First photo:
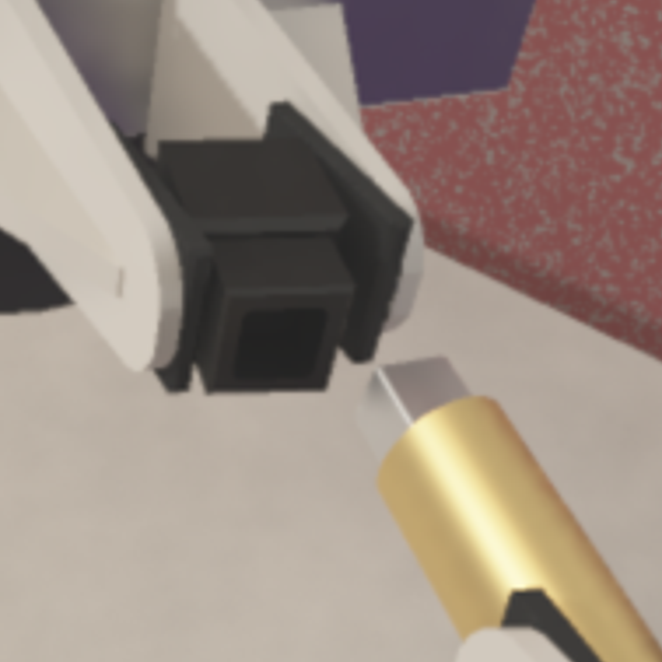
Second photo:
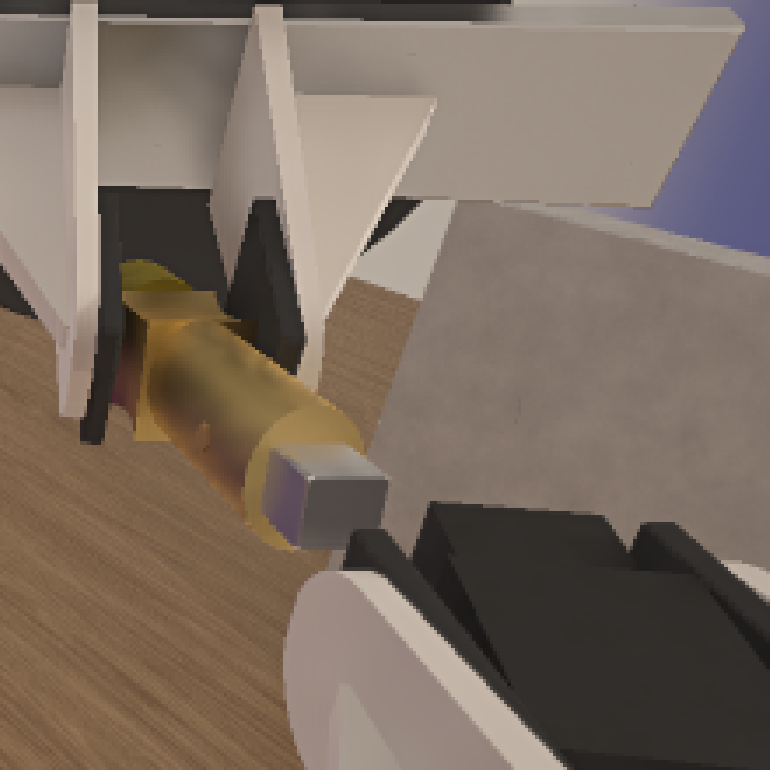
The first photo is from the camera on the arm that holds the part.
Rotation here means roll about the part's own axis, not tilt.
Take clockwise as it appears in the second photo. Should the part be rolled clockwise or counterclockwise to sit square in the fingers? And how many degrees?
1 degree clockwise
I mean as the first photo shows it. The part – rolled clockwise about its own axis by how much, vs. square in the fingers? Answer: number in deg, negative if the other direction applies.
1
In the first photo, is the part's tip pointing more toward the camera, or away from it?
Away
